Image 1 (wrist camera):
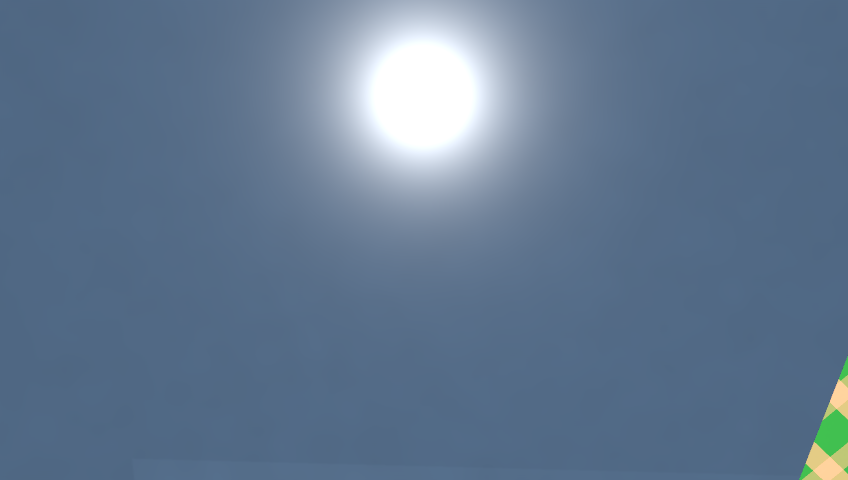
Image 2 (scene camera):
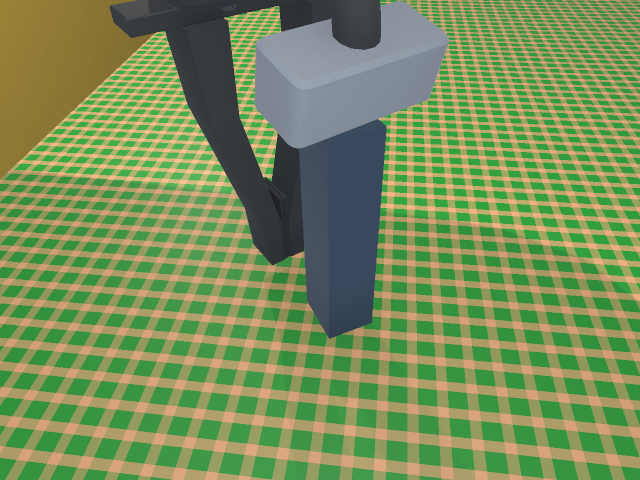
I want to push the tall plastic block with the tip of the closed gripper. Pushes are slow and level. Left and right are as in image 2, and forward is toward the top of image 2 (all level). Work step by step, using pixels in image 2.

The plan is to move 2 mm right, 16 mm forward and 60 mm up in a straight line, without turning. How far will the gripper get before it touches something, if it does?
Path of the gripper's tip: [278, 247] to [276, 129]
Height above the table: 12 mm to 71 mm
Nothing is in the way.
Answer: All the way
